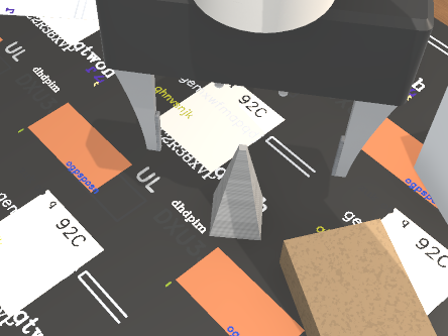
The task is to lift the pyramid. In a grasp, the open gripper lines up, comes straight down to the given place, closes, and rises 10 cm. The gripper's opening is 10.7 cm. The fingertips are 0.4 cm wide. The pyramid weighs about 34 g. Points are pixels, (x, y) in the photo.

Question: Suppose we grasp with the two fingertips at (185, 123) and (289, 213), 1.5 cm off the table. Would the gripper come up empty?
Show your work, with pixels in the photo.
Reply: Way in: clear.
The fingers overlap it by 0.5 cm from their tips.
They only catch its edge, so the first finger pushes it aside.
Answer: Yes.
